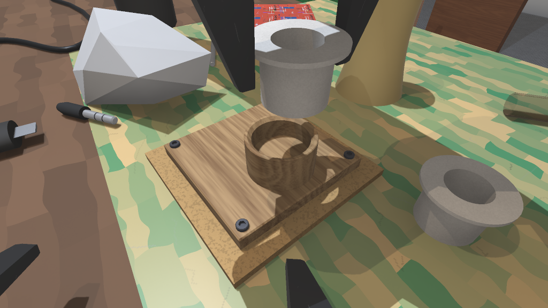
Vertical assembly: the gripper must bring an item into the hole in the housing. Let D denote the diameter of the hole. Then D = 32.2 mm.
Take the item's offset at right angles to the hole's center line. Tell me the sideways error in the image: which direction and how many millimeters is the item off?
Right, 5.9 mm
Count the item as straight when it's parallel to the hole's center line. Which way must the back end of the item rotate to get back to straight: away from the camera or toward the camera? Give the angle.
Away from the camera, 2.7°
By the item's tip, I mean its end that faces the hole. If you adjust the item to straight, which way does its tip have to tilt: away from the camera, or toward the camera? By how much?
Toward the camera, 2.7 degrees
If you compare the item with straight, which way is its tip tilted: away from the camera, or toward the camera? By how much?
Away from the camera, 2.7 degrees
